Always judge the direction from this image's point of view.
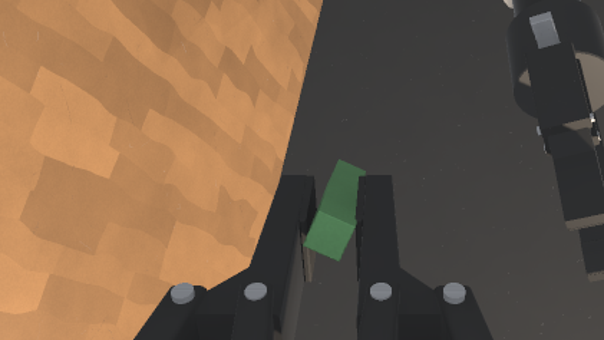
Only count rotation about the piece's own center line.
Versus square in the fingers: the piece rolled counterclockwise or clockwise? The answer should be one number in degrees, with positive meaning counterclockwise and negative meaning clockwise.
-25
